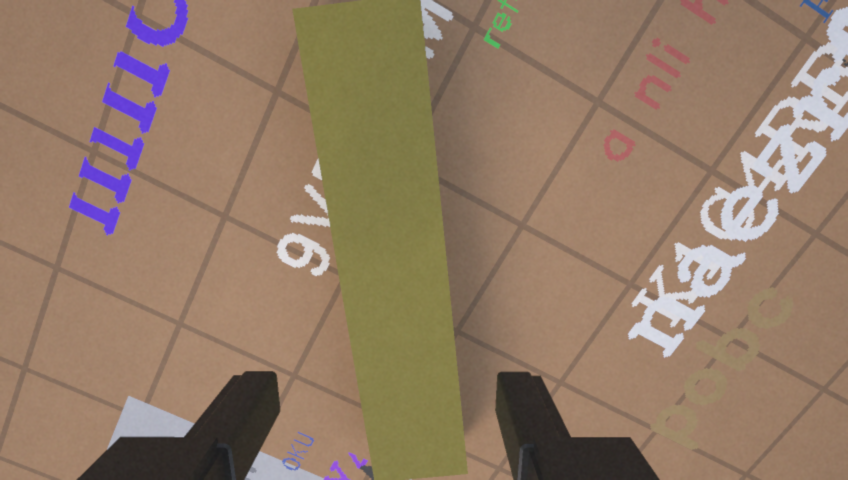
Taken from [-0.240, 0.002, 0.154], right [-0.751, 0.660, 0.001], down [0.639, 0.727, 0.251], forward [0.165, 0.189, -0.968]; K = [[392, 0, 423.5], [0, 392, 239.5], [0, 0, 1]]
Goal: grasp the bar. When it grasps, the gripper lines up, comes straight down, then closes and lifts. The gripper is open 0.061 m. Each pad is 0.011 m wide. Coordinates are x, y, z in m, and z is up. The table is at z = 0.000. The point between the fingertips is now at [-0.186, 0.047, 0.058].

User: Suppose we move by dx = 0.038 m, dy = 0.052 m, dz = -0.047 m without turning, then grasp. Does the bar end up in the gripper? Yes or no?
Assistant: Yes
